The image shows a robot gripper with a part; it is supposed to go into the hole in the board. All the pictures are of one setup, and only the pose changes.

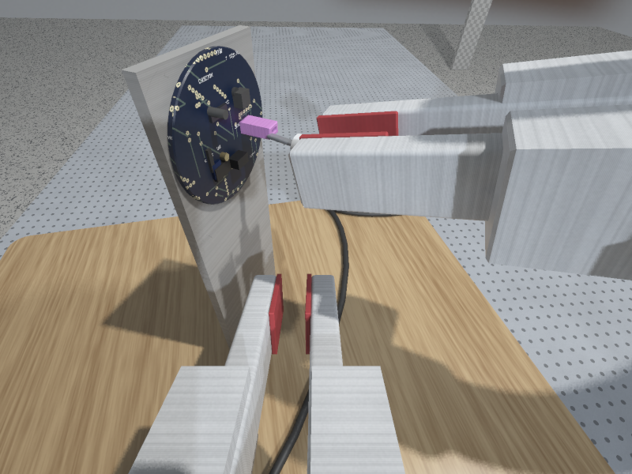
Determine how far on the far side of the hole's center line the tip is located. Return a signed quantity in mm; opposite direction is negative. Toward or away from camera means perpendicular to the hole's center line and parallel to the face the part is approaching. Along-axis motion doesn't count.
-4
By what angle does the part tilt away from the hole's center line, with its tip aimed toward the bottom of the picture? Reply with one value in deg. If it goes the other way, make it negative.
-5
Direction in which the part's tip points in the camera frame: [-0.86, -0.39, 0.33]

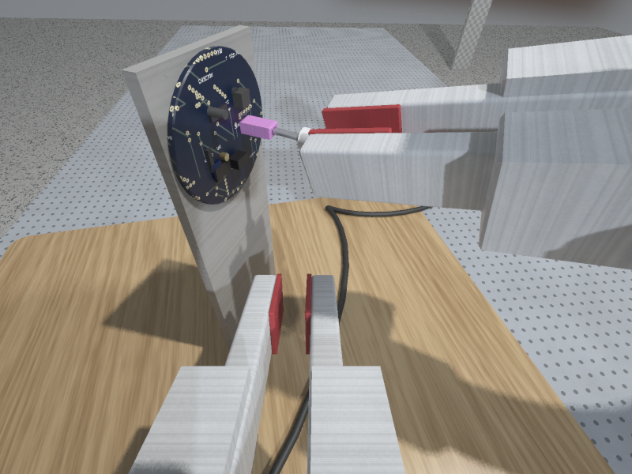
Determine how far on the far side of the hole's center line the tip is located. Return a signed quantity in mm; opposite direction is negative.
0
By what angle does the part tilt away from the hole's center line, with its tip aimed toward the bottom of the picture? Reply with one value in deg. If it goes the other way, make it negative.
-3
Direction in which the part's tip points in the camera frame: [-0.91, -0.33, 0.26]

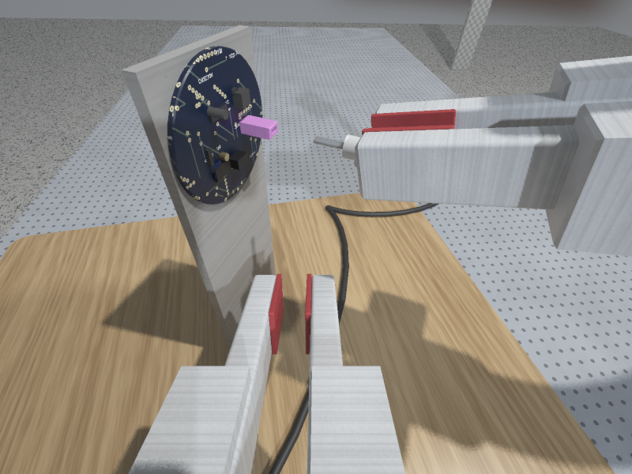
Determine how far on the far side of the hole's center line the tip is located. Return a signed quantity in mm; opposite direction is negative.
0
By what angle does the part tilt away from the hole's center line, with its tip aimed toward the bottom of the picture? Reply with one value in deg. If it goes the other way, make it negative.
0
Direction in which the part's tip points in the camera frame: [-0.93, -0.28, 0.23]

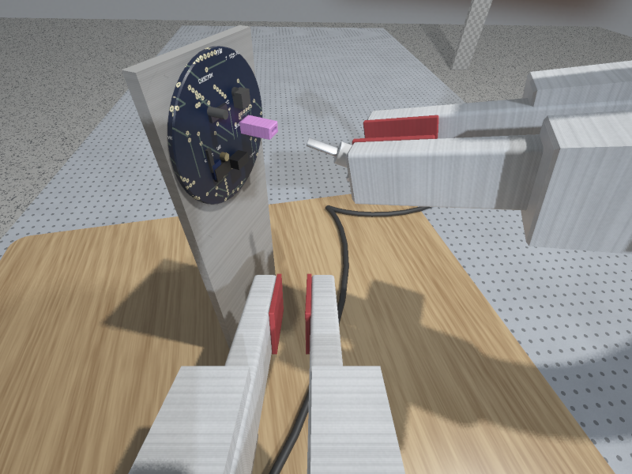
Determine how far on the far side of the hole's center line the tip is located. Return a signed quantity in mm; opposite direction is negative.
-1
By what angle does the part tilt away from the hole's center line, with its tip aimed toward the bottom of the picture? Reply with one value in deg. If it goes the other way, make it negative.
-7
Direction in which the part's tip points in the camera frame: [-0.94, -0.29, -0.16]

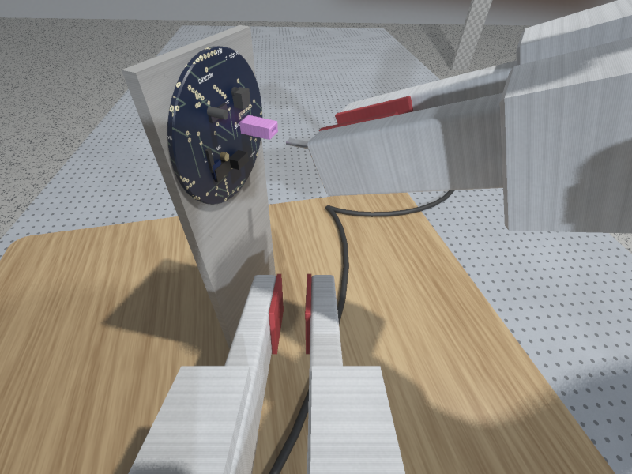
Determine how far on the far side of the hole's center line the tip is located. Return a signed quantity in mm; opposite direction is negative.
+2
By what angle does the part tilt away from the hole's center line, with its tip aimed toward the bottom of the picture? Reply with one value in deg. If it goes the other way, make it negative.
+2
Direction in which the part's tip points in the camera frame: [-0.88, -0.27, 0.38]

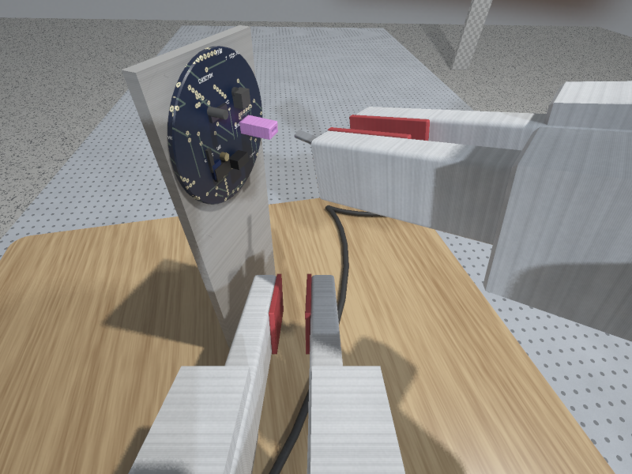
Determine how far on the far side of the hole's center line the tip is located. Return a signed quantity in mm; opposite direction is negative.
-1
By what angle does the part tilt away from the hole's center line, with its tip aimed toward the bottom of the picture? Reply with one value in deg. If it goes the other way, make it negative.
-8
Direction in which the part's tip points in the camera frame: [-0.79, -0.46, 0.41]

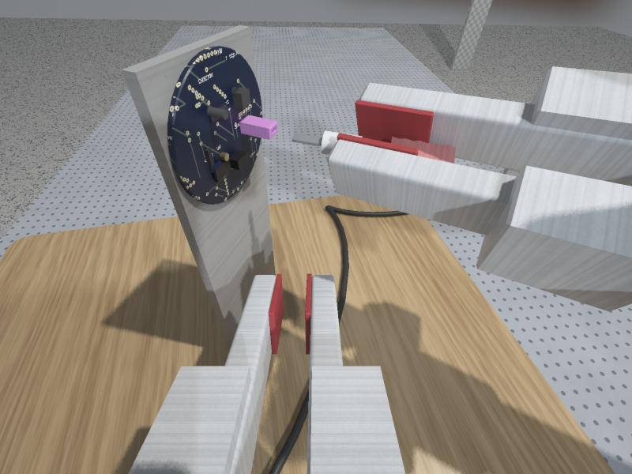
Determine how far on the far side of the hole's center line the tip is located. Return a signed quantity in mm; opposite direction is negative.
+1
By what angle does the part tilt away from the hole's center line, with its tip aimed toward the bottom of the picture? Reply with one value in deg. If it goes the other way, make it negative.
+3
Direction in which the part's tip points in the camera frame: [-0.97, -0.20, 0.15]

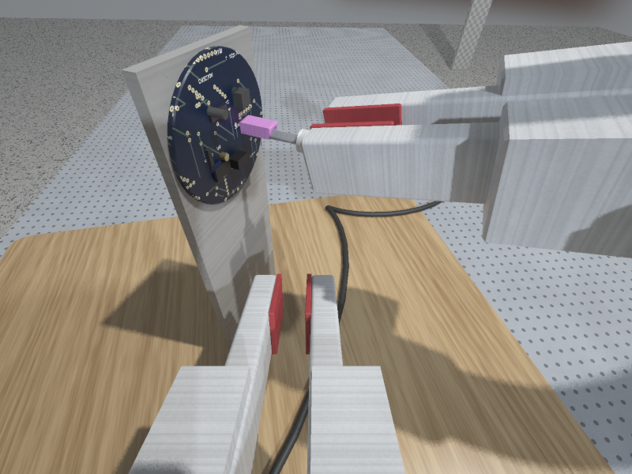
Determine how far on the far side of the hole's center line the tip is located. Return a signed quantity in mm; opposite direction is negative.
-2
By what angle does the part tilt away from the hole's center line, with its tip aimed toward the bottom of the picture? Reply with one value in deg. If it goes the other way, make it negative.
0
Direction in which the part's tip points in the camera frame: [-0.93, -0.28, 0.23]
